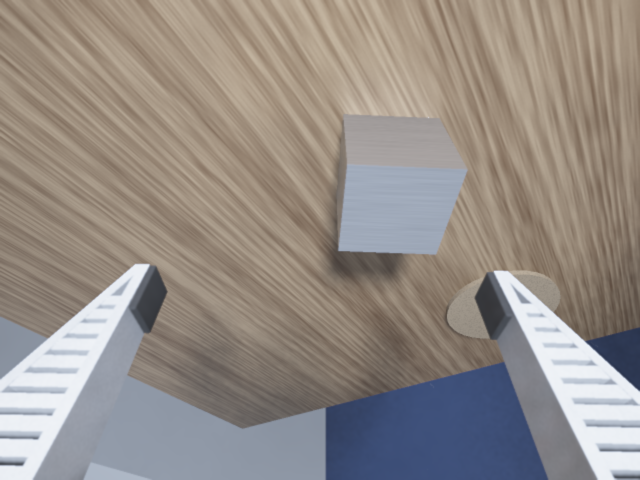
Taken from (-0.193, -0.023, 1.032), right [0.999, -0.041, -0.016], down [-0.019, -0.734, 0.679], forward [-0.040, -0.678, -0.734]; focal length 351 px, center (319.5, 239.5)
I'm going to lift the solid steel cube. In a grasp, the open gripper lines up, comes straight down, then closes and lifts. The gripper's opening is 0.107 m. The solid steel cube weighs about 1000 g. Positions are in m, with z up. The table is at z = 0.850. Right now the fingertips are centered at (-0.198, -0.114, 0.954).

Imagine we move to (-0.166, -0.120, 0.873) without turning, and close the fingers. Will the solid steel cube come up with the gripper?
Yes.

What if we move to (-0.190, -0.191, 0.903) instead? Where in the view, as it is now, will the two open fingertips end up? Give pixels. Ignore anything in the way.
(251, 298) and (431, 301)

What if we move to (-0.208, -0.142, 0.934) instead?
(179, 284) and (424, 289)
